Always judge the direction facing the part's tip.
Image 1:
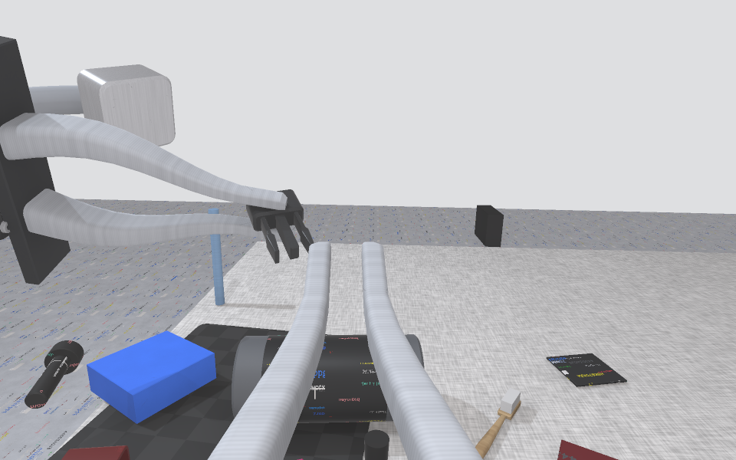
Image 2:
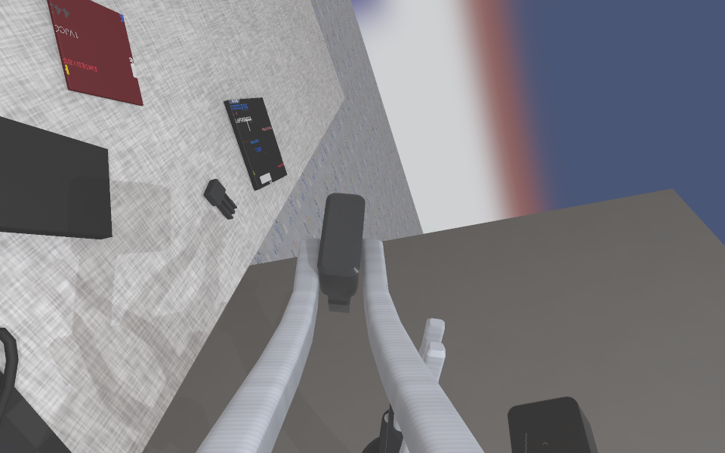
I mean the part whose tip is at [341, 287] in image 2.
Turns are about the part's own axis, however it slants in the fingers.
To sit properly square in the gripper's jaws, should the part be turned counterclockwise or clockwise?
Clockwise
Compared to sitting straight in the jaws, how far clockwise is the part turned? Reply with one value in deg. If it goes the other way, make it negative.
-5
